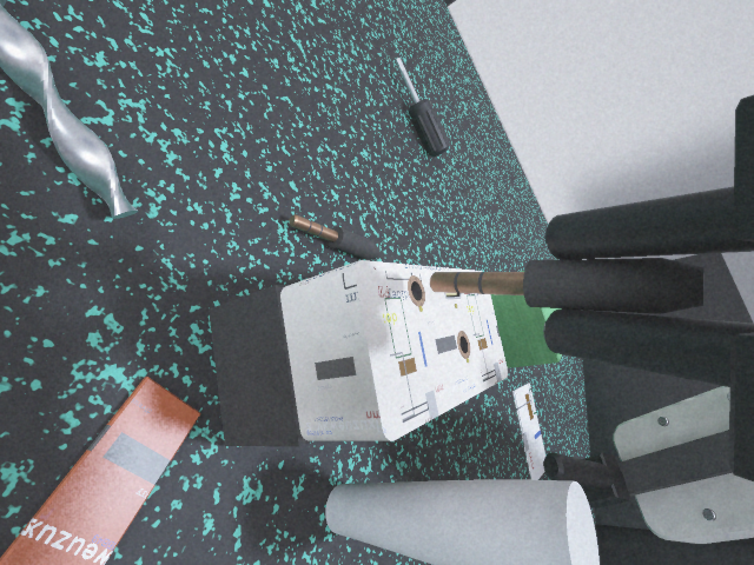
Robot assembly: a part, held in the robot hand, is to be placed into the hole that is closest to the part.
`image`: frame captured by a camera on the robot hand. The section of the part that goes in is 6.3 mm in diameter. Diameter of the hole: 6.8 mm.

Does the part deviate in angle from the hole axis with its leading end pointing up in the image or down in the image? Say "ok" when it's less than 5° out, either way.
Up
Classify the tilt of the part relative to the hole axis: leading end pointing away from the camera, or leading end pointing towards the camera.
Away
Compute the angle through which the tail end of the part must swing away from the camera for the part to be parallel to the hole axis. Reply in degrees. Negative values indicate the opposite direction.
6
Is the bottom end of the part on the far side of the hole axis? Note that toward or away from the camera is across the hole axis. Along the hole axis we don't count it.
No
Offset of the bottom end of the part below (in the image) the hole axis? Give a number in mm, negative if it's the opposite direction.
-1.4
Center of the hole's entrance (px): (416, 291)
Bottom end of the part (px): (433, 282)
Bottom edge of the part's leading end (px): (433, 289)
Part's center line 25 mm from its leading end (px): (512, 283)
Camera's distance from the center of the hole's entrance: 13.3 cm
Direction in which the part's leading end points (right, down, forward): [-0.76, -0.01, 0.65]
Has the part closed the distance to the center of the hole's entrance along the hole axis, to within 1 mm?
No
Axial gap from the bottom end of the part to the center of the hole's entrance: 10.1 mm
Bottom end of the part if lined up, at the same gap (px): (442, 284)
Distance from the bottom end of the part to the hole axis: 6.3 mm
